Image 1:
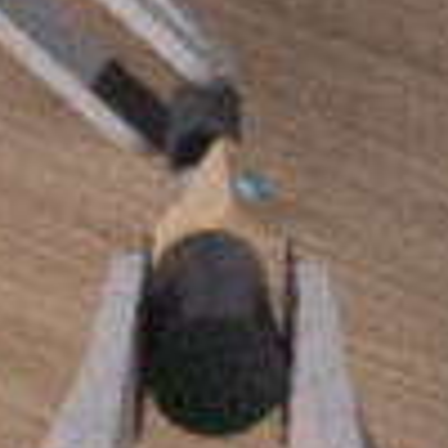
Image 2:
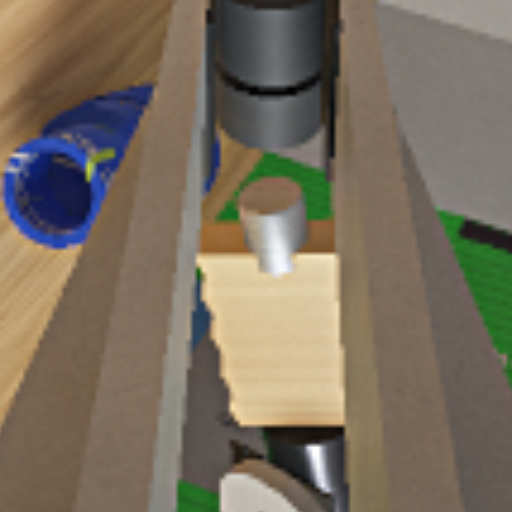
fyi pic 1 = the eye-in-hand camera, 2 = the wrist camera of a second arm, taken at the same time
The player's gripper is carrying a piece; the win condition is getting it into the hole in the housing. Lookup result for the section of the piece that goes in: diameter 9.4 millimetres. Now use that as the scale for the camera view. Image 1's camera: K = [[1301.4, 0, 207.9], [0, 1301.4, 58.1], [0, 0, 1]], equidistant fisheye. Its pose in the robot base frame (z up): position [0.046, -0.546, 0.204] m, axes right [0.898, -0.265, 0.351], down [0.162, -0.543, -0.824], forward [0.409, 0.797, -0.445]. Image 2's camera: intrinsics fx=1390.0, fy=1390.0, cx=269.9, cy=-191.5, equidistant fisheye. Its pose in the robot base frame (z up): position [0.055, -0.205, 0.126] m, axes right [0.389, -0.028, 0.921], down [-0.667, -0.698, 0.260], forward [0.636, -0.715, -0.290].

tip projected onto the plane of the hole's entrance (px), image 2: (270, 118)

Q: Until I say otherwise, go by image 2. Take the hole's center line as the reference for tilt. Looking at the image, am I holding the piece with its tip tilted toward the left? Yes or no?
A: Yes

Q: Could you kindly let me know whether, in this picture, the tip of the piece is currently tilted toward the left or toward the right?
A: The tip is tilted toward the left.

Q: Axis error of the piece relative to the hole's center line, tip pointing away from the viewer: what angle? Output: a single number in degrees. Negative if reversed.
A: 4.4

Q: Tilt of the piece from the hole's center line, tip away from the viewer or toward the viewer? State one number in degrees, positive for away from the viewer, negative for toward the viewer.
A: 4.4
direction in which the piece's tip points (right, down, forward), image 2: [-0.15, -0.93, -0.35]
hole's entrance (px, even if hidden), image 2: (270, 117)
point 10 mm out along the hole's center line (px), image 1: (202, 181)
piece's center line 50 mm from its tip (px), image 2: (316, 436)
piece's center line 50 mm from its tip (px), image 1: (210, 301)
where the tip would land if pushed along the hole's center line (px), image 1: (203, 156)
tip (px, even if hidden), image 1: (200, 191)
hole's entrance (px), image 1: (203, 156)
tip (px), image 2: (269, 195)
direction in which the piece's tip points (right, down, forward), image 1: [-0.03, -0.20, 0.98]
